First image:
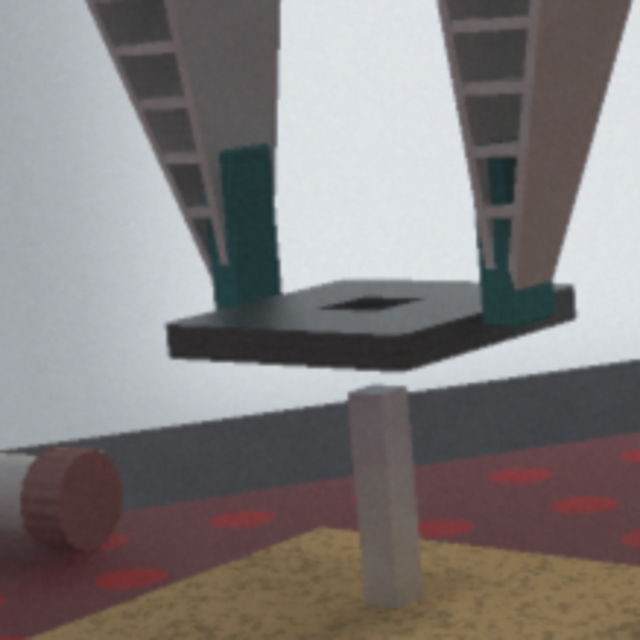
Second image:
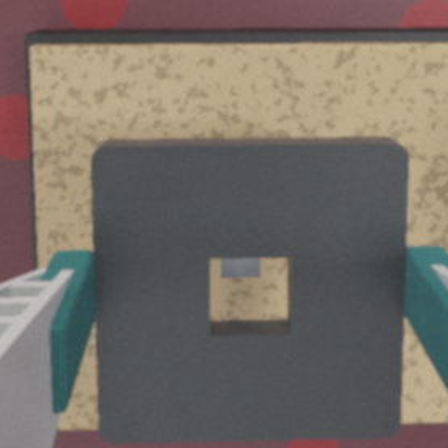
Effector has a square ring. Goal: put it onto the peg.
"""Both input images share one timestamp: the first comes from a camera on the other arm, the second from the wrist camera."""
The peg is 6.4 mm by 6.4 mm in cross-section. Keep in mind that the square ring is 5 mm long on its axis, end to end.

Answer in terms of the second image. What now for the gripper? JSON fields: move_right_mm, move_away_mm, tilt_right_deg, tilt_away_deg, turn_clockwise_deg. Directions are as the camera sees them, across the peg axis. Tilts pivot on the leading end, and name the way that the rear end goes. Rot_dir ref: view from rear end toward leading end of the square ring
{"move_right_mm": -0.8, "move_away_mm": -1.0, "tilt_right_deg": 0, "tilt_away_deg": 0, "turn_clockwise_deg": 0}
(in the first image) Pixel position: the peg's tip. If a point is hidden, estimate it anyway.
(377, 389)
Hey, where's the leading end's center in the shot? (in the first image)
(373, 338)
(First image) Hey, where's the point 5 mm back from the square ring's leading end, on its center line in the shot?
(370, 305)
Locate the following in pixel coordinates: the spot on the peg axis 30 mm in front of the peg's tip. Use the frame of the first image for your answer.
(360, 190)
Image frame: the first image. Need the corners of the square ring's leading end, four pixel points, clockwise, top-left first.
(162, 359), (348, 310), (582, 318), (403, 373)
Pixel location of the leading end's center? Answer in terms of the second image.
(248, 283)
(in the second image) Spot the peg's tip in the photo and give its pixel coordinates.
(240, 258)
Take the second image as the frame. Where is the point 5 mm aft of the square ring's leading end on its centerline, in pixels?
(250, 296)
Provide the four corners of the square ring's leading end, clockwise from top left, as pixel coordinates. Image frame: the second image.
(95, 138), (400, 135), (392, 418), (103, 424)
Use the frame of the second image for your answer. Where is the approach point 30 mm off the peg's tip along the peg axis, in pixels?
(250, 344)
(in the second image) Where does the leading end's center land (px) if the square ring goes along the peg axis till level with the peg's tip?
(246, 264)
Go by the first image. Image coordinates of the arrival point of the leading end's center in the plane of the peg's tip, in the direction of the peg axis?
(377, 390)
